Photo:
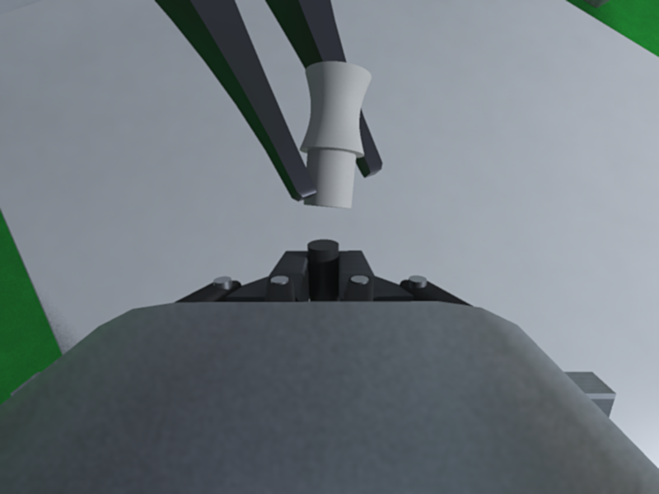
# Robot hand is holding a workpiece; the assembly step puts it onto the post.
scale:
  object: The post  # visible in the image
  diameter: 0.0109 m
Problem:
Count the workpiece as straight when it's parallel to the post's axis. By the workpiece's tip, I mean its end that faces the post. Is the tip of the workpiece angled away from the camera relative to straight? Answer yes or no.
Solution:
no
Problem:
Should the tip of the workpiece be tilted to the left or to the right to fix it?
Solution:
The tip should be tilted to the right.
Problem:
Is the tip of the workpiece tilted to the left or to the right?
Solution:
The tip is tilted to the left.
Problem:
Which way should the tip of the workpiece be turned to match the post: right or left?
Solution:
Right
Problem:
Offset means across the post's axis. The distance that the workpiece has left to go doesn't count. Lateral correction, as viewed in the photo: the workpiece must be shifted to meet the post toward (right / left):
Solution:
Left
